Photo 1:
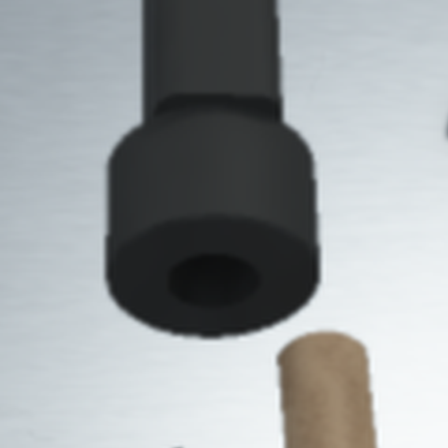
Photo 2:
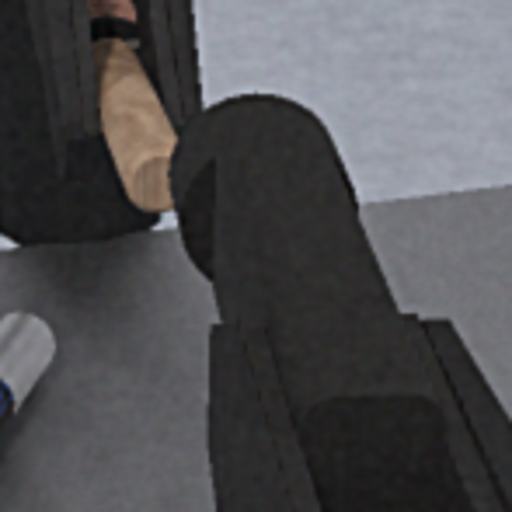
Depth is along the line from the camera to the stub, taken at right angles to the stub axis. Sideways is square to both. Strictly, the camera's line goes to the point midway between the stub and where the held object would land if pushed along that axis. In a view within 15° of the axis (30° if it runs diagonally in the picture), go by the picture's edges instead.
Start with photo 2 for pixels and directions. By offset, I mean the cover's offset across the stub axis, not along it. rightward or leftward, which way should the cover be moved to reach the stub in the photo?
leftward
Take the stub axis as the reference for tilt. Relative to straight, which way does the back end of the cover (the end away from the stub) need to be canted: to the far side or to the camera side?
Camera side
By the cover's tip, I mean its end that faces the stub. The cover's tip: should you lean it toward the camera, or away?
away
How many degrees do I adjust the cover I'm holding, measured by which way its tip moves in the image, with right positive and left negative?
-5°
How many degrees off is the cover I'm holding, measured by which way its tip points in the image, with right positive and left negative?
5°
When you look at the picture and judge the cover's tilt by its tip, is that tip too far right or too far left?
The tip is too far right.
